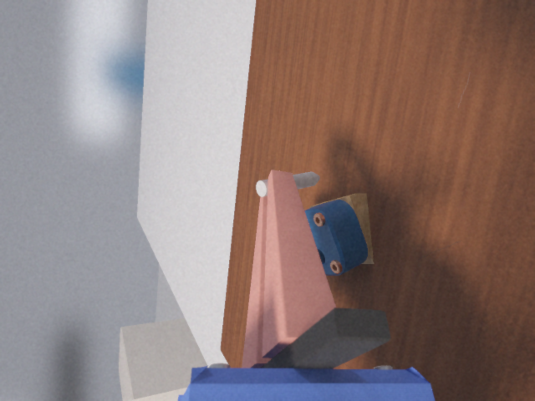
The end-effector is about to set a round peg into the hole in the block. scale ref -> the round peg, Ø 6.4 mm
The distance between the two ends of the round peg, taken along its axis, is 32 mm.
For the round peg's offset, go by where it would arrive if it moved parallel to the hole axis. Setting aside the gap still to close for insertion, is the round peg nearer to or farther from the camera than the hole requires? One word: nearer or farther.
nearer
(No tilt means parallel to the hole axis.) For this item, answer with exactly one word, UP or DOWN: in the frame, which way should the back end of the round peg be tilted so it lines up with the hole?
DOWN
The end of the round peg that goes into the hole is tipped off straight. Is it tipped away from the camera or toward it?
away
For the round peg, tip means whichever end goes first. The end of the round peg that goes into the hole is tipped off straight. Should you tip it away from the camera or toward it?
toward
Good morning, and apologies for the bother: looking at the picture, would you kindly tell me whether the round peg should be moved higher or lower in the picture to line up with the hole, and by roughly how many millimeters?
Lower, by 34.6 mm
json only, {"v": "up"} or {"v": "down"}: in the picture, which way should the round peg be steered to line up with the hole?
{"v": "down"}
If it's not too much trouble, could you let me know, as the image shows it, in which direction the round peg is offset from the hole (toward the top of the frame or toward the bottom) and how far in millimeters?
Toward the top of the frame, 34.6 mm
